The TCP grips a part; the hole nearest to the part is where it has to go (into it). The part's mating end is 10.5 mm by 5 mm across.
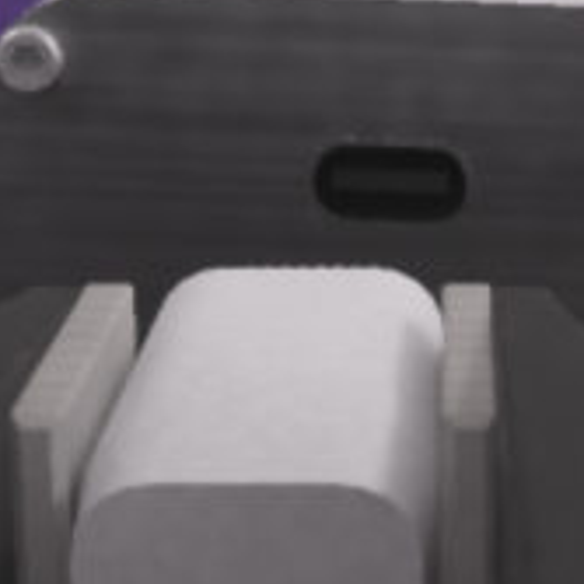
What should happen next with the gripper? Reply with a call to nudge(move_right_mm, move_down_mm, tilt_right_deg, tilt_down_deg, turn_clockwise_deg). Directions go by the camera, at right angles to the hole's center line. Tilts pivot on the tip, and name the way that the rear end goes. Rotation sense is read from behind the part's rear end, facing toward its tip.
nudge(2.7, 3.3, 0, 0, 3)
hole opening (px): [390, 183]
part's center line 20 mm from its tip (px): [283, 444]
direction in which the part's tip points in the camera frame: [0.00, -0.23, 0.97]
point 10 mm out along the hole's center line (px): [385, 217]
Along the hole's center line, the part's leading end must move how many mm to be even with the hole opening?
Can't tell exactly when looking along the axis: about 36 to 53 mm. A side view would settle it.
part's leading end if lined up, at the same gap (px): [366, 371]
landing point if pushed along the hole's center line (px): [352, 138]
